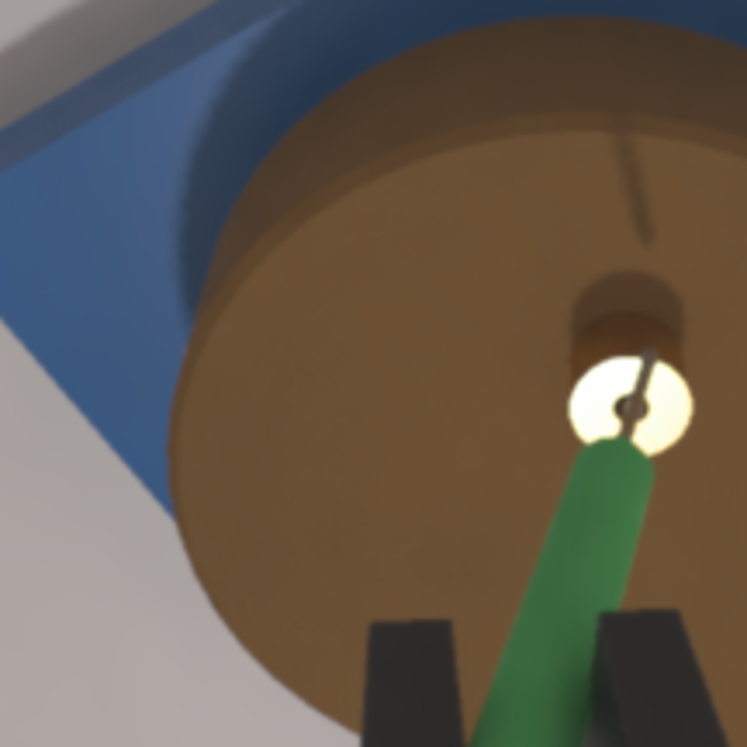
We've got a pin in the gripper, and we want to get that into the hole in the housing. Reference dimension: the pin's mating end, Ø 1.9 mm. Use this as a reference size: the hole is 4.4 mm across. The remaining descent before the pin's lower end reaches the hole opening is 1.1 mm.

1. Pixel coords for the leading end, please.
(653, 348)
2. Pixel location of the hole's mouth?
(631, 408)
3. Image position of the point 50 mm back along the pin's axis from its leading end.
(592, 538)
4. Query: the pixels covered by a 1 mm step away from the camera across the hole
7.3
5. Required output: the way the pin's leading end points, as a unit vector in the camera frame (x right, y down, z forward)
[0.19, -0.28, 0.94]
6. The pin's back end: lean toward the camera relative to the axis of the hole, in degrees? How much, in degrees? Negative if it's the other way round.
14
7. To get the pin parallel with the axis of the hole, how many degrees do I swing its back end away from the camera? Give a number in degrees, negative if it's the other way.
14
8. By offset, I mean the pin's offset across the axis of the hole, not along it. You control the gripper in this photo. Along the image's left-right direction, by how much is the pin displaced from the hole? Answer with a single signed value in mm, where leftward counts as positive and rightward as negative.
-3.2 mm
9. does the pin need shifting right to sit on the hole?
no
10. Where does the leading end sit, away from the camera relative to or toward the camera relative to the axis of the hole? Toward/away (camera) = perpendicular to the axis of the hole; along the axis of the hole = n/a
Toward
